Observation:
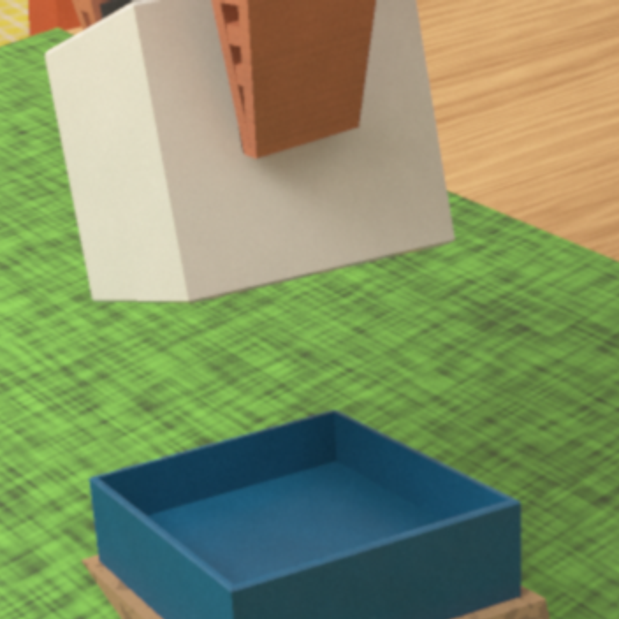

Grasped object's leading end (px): (261, 275)
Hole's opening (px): (289, 488)
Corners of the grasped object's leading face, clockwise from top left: (97, 302), (317, 251), (449, 243), (191, 303)
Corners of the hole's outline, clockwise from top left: (97, 477), (333, 411), (509, 500), (233, 584)
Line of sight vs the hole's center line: 65.4°
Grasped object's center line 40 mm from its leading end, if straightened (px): (244, 43)
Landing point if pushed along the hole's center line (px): (275, 479)

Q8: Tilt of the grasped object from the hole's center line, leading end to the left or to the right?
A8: Right

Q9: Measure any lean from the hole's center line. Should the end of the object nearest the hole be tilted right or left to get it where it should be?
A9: left

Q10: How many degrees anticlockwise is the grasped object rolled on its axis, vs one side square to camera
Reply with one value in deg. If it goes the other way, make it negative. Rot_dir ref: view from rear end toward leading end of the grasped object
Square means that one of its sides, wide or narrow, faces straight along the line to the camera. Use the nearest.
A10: 24.6

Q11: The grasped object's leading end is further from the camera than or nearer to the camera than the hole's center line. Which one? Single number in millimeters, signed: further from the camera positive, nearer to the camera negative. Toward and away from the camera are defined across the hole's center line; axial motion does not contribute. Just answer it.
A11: 4

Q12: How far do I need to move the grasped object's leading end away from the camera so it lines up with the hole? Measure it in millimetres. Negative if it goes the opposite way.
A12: -4

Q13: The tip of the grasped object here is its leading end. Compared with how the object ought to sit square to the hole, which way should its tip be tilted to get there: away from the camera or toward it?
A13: Away from the camera

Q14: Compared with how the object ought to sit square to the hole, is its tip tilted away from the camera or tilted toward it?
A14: Toward it

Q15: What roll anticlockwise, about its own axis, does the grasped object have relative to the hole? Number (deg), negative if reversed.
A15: -3.7

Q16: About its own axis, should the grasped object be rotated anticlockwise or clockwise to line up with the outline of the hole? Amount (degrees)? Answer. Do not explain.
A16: Anticlockwise, 3.7°
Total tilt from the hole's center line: 13.2°
